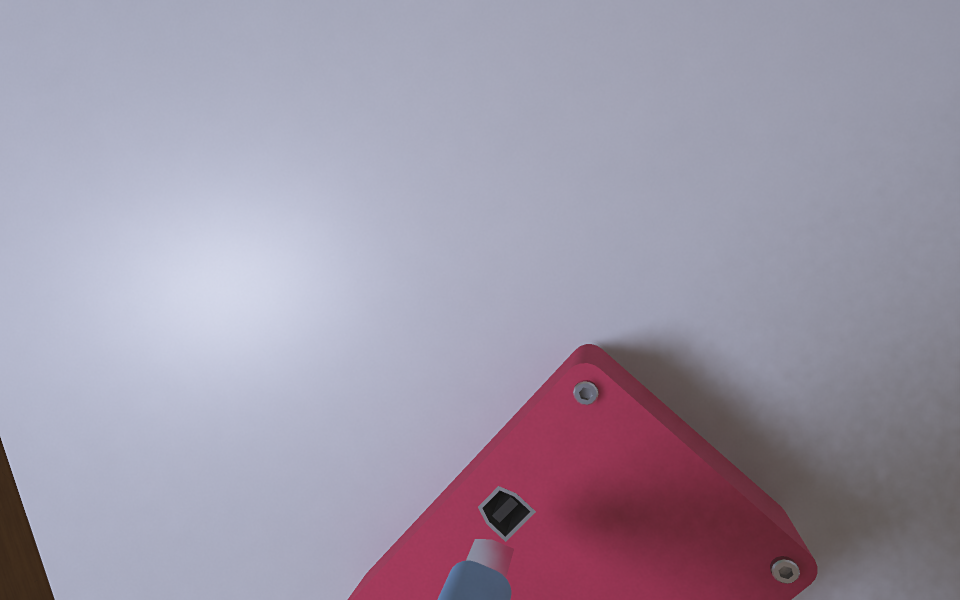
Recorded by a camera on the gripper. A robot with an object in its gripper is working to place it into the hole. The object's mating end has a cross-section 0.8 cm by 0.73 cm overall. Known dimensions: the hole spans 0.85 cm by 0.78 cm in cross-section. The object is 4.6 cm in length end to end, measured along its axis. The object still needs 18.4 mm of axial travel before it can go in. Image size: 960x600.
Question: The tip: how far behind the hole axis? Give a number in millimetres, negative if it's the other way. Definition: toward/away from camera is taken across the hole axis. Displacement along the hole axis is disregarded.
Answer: -0.6
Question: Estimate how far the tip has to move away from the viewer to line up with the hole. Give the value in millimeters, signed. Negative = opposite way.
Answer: 0.6
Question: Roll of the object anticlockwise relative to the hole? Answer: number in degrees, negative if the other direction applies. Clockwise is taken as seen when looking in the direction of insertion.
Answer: 23.1
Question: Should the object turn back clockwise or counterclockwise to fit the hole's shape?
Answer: clockwise
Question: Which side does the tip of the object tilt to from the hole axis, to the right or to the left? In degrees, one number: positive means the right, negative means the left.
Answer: -0.7
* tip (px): (489, 559)
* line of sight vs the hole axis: 29.9°
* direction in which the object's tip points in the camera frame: [0.21, -0.11, 0.97]
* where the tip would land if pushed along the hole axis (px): (507, 510)
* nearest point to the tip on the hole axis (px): (485, 560)
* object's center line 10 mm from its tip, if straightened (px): (476, 593)
